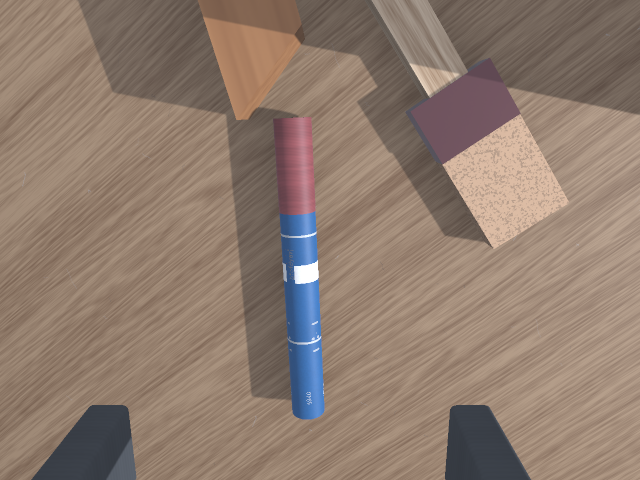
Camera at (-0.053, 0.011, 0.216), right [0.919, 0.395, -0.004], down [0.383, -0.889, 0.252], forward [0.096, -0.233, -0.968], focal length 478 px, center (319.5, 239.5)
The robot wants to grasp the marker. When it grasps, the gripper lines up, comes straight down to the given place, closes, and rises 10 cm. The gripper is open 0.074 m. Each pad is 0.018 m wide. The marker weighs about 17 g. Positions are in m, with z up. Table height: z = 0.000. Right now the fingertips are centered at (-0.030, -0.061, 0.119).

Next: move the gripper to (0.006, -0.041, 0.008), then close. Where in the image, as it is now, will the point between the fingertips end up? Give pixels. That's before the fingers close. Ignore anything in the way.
(394, 275)

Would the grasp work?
No.
